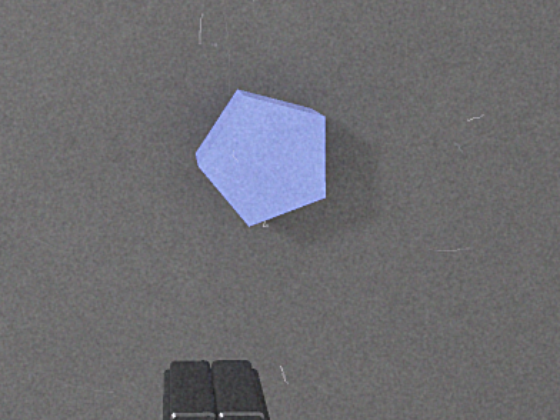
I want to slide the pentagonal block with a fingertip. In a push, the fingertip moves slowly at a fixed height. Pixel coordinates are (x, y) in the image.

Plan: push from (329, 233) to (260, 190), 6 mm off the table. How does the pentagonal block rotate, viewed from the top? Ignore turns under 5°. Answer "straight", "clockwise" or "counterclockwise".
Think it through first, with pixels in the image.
In the image, it goes mostly left.
The center of mass is at (263, 155). Projected to the push's height, it's at (261, 151).
The push's line passes below the center of mass.
Pushing left, below the center of mass, turns it clockwise.
Answer: clockwise
